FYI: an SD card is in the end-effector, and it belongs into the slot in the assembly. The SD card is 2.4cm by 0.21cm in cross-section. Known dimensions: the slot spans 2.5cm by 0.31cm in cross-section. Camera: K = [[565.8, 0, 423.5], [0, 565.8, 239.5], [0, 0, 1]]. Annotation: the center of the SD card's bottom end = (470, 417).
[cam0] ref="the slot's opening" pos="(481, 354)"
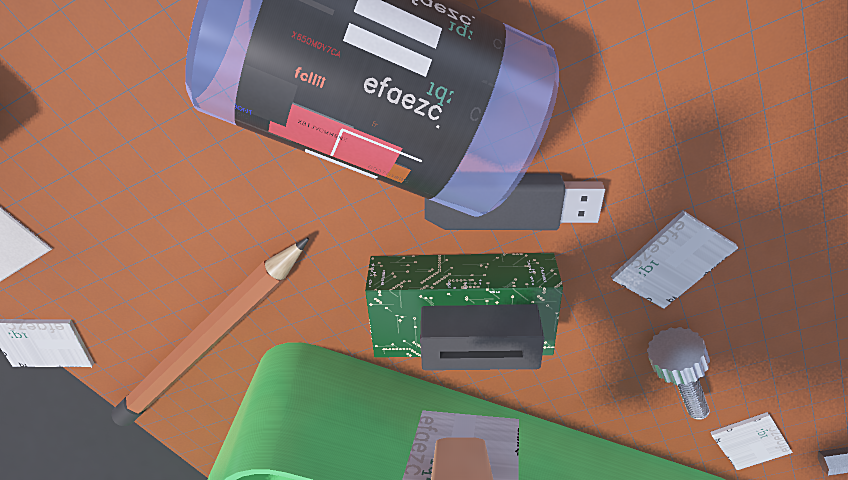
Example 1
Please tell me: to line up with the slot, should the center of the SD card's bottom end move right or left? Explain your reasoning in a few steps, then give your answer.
Leading end at (470, 417), slot at (481, 354)
Gap along the axis ≈ 29.1 mm
Pushed straight in, it lands at (465, 332)
Its miss has a component of 14.5 px left
Scale that way ≈ 3.39 px/mm
Offset = 14.5 / 3.39 = 4.3 mm
=> Right

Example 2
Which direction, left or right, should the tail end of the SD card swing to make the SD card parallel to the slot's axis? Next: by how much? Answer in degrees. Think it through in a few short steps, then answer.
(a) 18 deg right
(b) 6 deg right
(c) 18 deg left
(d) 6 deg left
Leading end at (470, 417)
10 mm back along its center line: (466, 442)
If it were straight, that would be at (472, 453)
The difference has a component of 4.7 px left
At about 4.28 px/mm, that's 4.7 / 4.28 = 1.1 mm
Its tail end leans asin(1.1 / 10) = 6° that way, so its leading end points right
=> b

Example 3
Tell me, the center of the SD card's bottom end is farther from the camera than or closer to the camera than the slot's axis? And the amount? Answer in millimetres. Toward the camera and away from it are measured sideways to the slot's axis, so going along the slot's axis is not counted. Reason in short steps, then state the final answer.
Leading end at (470, 417), slot at (481, 354)
Gap along the axis ≈ 29.1 mm
Pushed straight in, it lands at (465, 332)
Its miss has a component of 22.5 px closer to the camera
Scale that way ≈ 2.34 px/mm
Offset = 22.5 / 2.34 = 9.6 mm
=> 9.6 mm closer

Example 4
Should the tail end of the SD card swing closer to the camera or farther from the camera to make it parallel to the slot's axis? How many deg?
21 deg farther
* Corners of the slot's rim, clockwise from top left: (439, 351), (523, 350), (523, 357), (440, 358)
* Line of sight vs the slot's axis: 48 deg
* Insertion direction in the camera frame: [0.02, -0.60, 0.80]
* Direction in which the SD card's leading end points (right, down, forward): [0.16, -0.28, 0.94]
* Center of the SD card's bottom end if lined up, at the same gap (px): (488, 439)
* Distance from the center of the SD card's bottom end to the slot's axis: 10.5 mm
